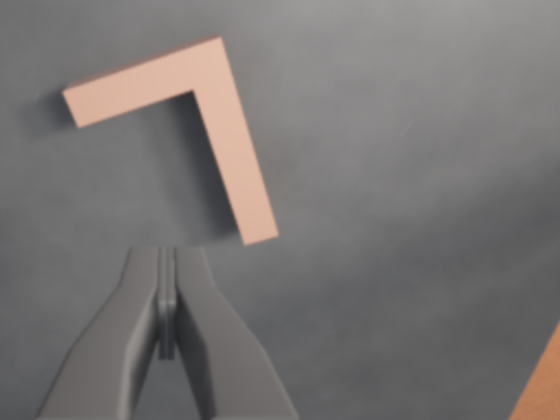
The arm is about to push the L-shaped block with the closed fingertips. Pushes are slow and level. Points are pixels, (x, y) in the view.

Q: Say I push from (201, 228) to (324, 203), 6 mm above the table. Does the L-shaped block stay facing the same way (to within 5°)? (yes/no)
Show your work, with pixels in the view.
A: In the view, it goes mostly right.
The center of mass is at (197, 124).
The push's line passes below the center of mass.
Pushing right, below the center of mass, turns it counterclockwise.
Answer: no
